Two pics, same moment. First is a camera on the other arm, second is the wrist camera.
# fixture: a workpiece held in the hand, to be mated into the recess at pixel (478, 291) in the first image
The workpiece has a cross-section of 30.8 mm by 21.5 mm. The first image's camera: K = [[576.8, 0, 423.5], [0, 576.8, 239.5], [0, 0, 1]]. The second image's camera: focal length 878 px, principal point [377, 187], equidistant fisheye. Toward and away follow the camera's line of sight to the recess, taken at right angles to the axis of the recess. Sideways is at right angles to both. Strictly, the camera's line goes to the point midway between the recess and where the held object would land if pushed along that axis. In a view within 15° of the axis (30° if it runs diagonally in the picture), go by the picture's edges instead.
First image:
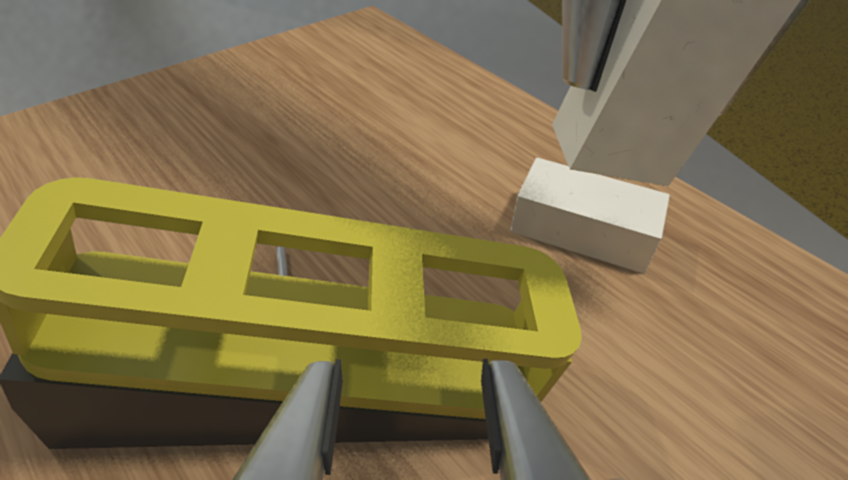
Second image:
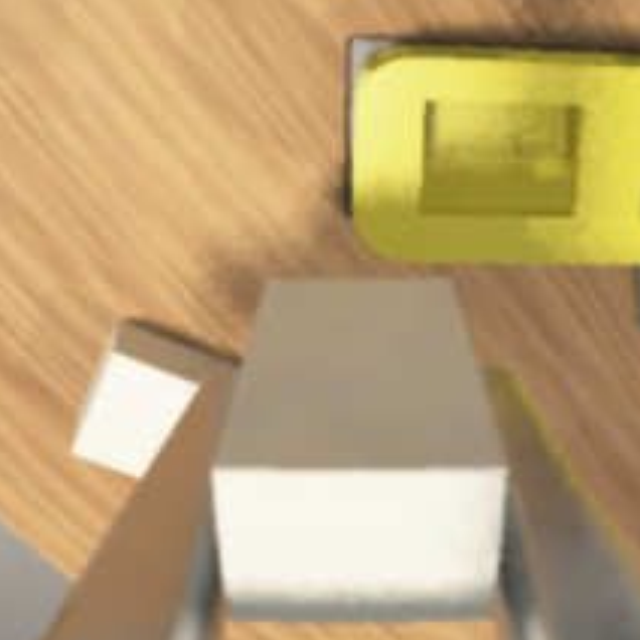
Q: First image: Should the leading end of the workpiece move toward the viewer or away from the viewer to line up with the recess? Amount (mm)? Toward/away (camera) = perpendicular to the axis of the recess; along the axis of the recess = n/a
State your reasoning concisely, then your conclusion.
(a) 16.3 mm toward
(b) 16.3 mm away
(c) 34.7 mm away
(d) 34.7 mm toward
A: The first image: tip at [608, 155], recess at [478, 291]
The second image: tip at [359, 336], recess at [501, 159]
Let g be the gap along the axis, d the offset away from the first image's camera, and s the offset to the right in the first image
s ≈ 14.2 mm
In the first image it looks 52.2 mm out along the axis: 0.71 g + 0.71 d - 0.04 s = 52.2
In the second image it looks -37.6 mm across the axis (right is positive): -0.94 d - 0.35 s = -37.6
Solving: g = 39.6 mm, d = 34.7 mm
=> d
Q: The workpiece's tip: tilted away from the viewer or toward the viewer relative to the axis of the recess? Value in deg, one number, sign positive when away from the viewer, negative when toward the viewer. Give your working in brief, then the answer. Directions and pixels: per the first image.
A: Tip at [608, 155]
30 mm back along its center line: [662, 62]
If it were straight, that would be at [662, 62]
The difference has a component of 0.0 px away from the viewer
At about 1.36 px/mm, that's 0.0 / 1.36 = 0.0 mm
Its rear end leans asin(0.0 / 30) = 0° that way
=> 0
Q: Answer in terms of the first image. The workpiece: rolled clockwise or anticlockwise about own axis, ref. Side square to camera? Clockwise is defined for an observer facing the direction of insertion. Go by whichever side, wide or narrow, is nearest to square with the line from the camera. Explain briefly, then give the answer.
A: Across its tip, its midline runs from [559, 146] to [654, 164]
Square to the camera, that would run from [561, 131] to [657, 180]
So it's rolled about 33° anticlockwise
=> anticlockwise
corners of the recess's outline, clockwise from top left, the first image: [421, 253], [524, 268], [538, 331], [425, 317]
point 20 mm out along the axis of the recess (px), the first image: [501, 245]
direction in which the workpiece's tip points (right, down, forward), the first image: [-0.25, 0.69, 0.67]
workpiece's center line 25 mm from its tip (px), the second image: [359, 403]
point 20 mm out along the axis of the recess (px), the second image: [518, 181]
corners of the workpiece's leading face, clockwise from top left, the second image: [267, 277], [450, 277], [446, 391], [272, 391]
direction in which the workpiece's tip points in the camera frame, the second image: [-0.02, -0.23, 0.97]
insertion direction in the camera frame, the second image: [-0.02, -0.23, 0.97]
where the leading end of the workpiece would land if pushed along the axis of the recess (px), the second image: [359, 263]
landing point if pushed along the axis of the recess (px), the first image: [553, 249]
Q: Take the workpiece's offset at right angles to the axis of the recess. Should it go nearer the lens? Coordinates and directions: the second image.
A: Yes
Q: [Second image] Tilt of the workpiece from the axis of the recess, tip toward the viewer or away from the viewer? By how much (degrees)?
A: 0 degrees
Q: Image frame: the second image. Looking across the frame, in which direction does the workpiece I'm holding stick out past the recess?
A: To the left.
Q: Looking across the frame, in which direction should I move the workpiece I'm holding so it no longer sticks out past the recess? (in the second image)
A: To the right.
